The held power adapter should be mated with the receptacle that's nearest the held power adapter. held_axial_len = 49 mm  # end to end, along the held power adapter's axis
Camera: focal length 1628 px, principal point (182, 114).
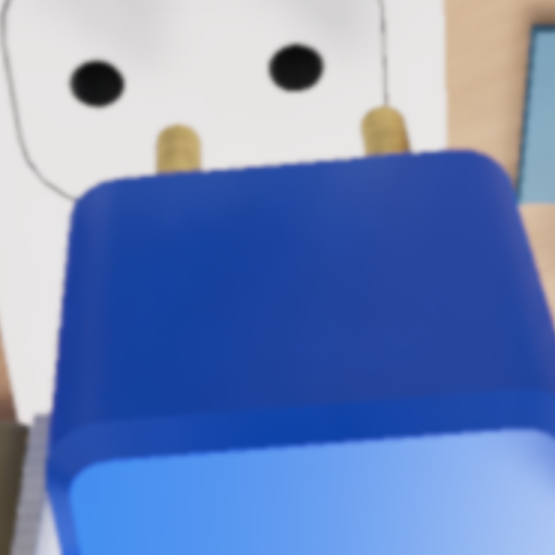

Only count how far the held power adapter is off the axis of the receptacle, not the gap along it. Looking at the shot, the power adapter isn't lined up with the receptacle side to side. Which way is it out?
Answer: Right
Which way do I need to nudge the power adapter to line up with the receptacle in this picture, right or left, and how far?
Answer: Left, 7.7 mm
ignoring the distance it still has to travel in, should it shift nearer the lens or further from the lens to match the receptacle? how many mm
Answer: nearer the lens, 3.1 mm
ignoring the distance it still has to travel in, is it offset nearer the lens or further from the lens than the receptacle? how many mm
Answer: further from the lens, 3.1 mm
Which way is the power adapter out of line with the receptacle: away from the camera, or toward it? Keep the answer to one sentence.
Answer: It is out of line away from the camera.
